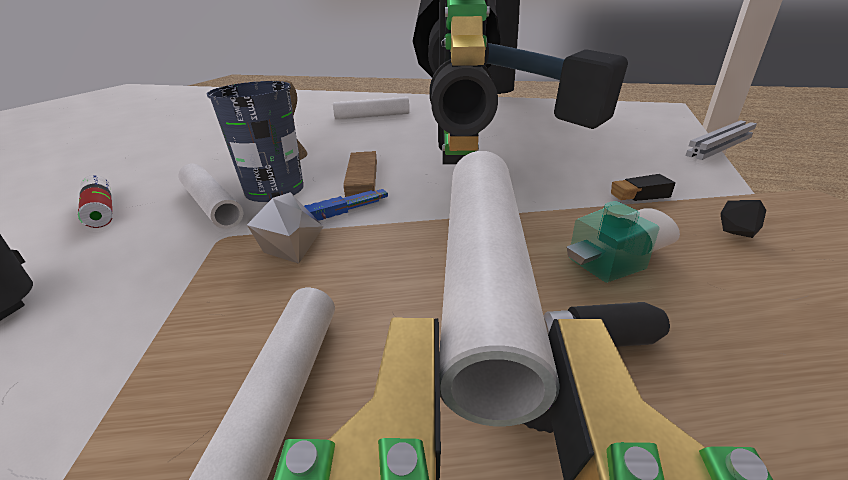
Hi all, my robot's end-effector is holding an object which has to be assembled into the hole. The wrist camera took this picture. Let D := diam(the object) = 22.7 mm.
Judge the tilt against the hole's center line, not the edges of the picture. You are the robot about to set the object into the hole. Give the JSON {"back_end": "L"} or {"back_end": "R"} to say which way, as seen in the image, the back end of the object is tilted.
{"back_end": "L"}
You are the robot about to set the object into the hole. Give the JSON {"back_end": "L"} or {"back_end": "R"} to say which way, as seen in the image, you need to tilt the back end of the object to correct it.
{"back_end": "R"}
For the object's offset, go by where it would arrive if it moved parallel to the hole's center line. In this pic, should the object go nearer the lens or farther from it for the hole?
Nearer
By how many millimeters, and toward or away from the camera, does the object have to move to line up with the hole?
14.9 mm toward the camera.
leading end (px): (480, 177)
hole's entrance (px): (464, 103)
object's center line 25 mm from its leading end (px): (482, 205)
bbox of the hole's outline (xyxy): [442, 80, 486, 125]
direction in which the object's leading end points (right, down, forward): [0.11, -0.52, 0.85]
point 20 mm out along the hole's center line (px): (467, 113)
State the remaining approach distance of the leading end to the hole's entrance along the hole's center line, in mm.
Hard to tell when looking along the axis: probably 51 to 74 mm. A look from the side would help.
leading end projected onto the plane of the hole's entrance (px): (469, 131)
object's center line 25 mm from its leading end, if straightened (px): (487, 205)
